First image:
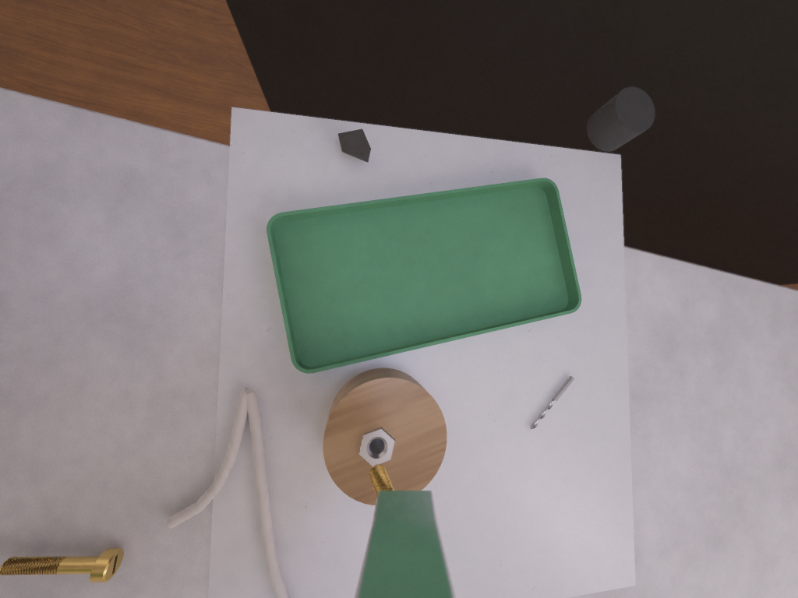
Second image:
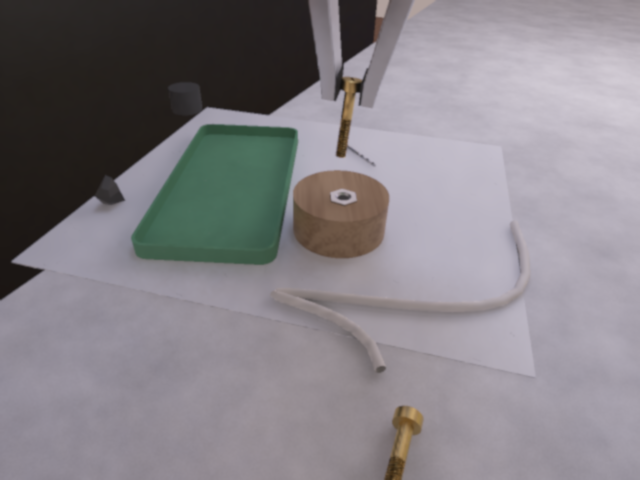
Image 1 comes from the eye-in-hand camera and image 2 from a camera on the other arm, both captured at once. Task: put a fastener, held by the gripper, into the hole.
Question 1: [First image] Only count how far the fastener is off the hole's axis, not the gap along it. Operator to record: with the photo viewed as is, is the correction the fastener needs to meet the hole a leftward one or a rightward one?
Rightward

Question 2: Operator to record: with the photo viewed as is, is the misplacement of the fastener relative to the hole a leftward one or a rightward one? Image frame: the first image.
Leftward

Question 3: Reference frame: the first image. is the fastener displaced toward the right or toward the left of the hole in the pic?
toward the left

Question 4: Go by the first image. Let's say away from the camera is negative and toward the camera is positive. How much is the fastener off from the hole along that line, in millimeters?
+4.2 mm

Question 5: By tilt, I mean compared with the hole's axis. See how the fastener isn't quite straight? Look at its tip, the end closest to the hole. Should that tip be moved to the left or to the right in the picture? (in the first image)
Right

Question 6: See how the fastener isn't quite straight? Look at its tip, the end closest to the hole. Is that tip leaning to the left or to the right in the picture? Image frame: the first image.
Left

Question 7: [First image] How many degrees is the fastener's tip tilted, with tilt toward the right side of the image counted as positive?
-7°

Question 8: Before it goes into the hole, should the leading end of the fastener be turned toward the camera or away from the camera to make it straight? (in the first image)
away
